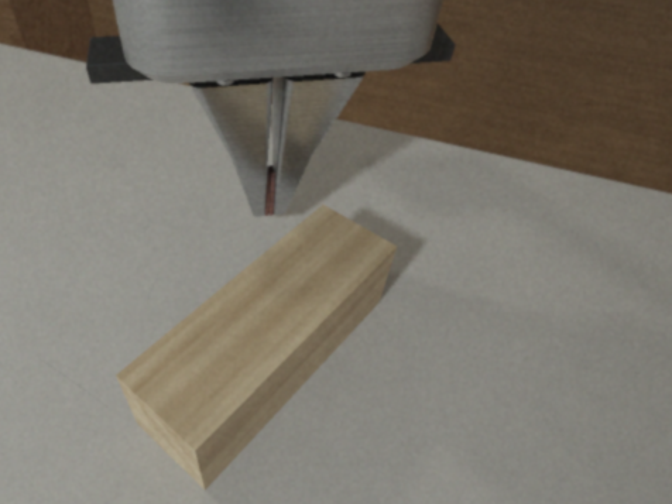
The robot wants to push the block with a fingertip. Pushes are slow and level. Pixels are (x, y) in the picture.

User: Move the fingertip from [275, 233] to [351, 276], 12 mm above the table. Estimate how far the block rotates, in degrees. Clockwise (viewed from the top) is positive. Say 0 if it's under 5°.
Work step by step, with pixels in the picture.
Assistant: In the picture, it goes mostly right.
The center of mass is at [270, 333]. Projected to the push's height, it's at [269, 340].
The push's line passes above the center of mass.
Pushing right, above the center of mass, turns it clockwise.
Answer: 25
